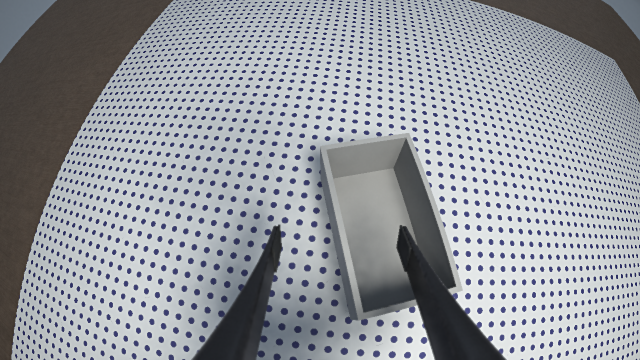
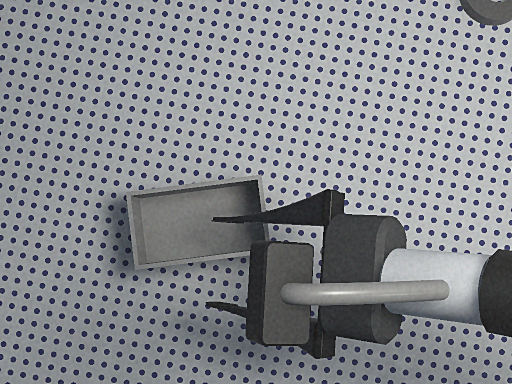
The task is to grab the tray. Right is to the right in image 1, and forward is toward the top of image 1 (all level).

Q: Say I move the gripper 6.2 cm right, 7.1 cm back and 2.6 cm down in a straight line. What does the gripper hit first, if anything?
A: The tray
